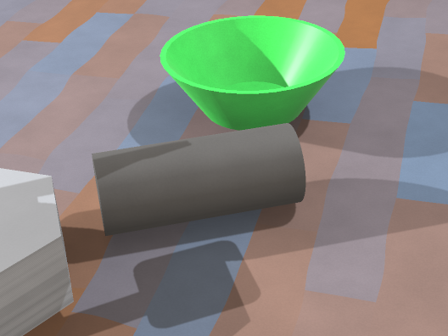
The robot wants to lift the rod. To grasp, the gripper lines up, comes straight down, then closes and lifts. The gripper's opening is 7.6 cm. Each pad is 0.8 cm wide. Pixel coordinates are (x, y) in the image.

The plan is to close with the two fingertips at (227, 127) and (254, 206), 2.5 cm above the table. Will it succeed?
Yes.
